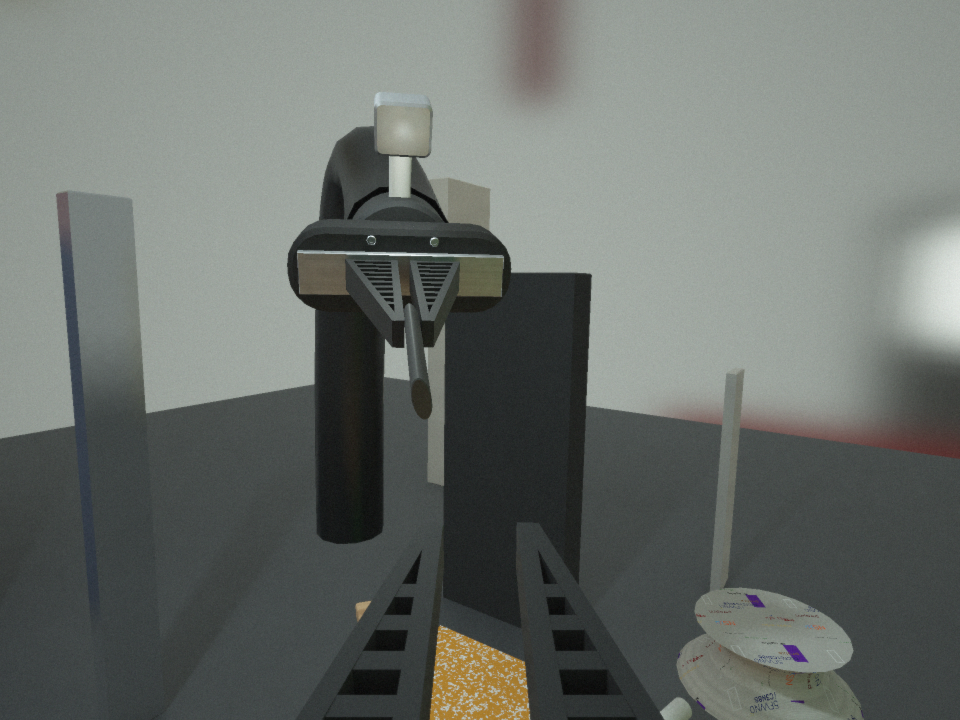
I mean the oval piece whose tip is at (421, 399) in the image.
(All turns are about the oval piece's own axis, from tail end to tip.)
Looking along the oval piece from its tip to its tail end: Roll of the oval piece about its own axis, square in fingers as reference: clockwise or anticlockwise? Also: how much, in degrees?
Anticlockwise, 11 degrees
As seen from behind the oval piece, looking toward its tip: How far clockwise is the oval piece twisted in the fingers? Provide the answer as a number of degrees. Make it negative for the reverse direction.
+11
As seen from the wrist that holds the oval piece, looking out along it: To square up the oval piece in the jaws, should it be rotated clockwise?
No
